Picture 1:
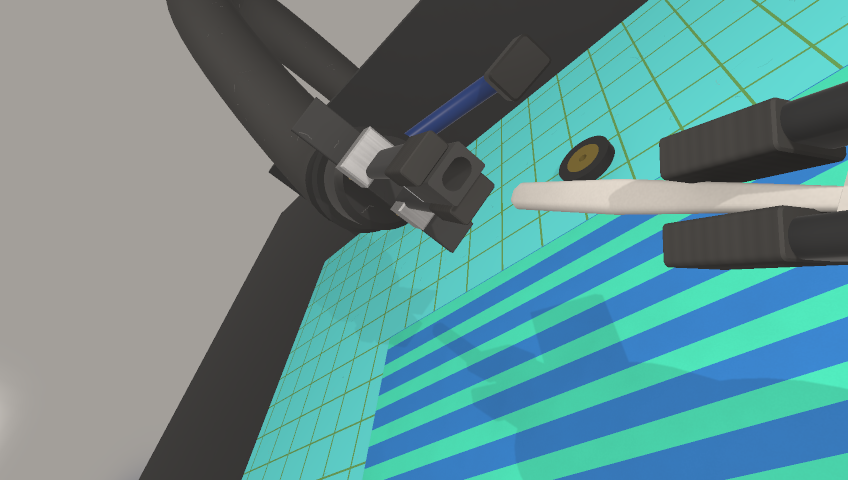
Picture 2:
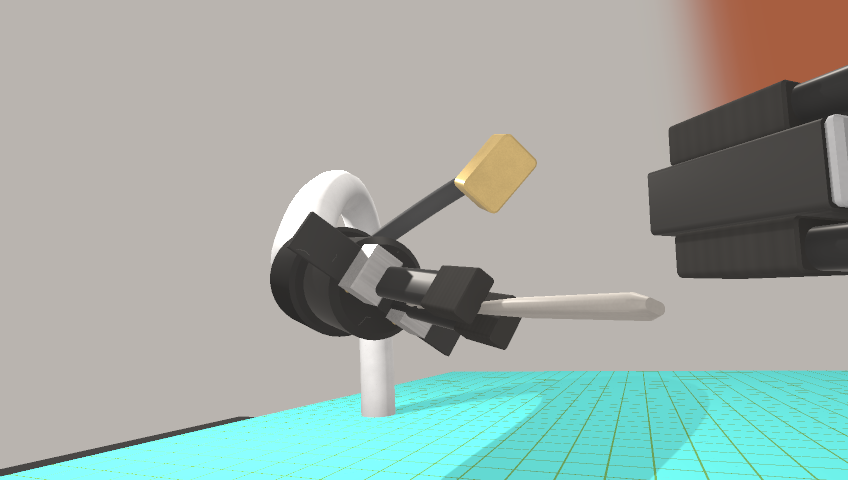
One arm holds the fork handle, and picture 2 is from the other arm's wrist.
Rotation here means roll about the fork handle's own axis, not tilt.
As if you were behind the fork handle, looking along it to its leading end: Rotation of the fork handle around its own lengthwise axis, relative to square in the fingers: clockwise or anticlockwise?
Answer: Clockwise

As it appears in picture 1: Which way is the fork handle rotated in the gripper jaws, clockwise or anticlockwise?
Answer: Clockwise

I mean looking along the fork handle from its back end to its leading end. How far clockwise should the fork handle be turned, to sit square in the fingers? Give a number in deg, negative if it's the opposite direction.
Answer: -12
